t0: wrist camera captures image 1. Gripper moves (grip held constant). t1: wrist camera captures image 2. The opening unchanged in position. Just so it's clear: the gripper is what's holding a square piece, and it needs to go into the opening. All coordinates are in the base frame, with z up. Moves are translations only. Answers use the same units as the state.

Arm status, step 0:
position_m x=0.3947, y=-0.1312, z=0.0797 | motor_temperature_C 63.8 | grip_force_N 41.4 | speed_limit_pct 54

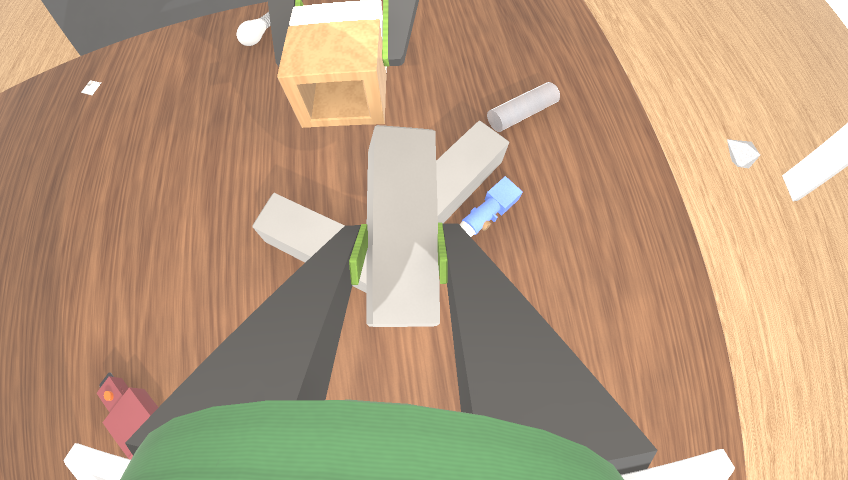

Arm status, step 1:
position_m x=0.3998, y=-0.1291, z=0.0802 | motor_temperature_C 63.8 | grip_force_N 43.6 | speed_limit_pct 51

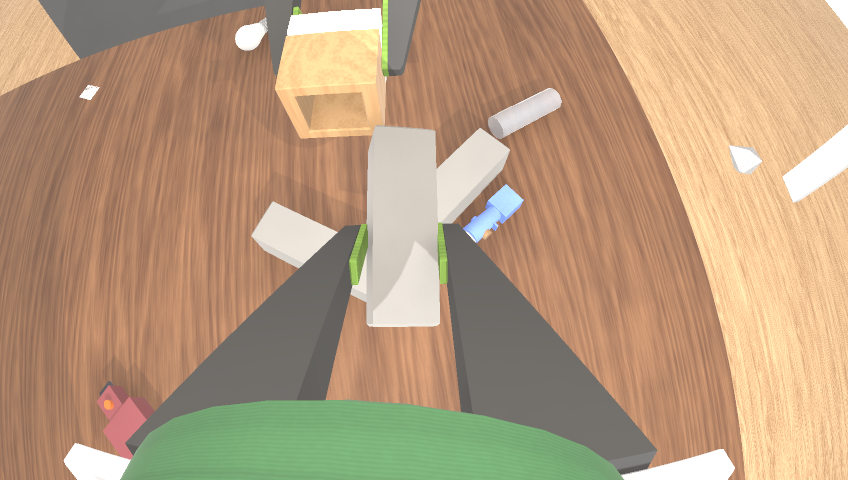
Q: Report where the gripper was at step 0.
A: x=0.3947, y=-0.1312, z=0.0797
